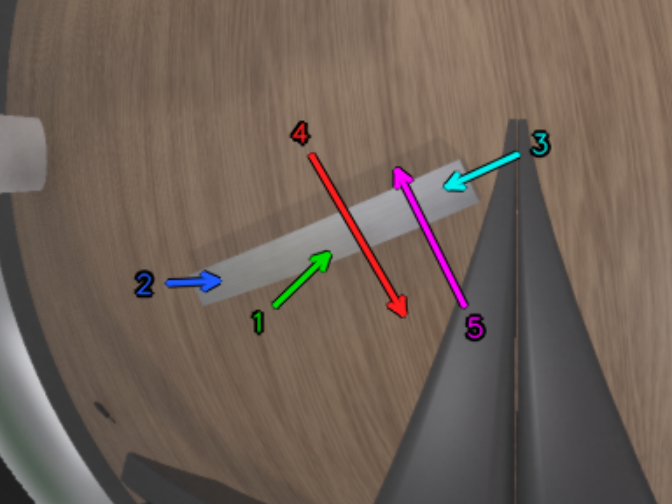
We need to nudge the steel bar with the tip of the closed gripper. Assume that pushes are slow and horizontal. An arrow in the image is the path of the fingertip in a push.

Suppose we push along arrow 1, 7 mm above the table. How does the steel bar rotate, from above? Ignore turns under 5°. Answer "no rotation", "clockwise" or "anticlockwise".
no rotation
